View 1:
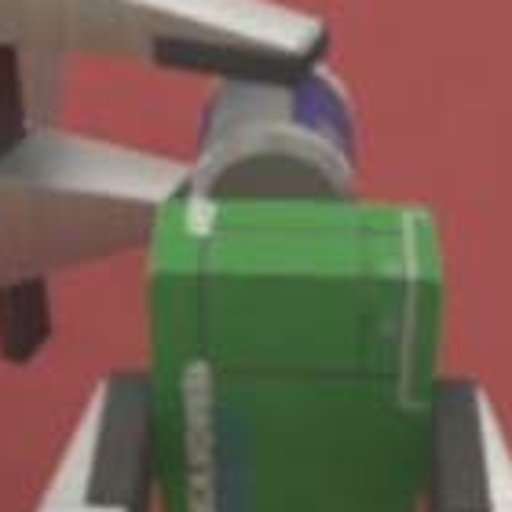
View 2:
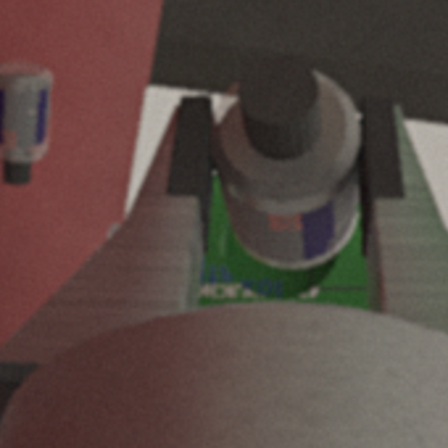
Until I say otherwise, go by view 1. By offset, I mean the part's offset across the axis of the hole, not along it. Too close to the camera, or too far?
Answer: Too close.

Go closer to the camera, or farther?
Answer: Farther.

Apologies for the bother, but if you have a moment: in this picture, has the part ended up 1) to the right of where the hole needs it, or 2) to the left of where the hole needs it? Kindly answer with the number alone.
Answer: 2

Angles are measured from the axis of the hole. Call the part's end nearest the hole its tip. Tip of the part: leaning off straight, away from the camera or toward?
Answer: Toward

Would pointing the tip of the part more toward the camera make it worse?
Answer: Yes
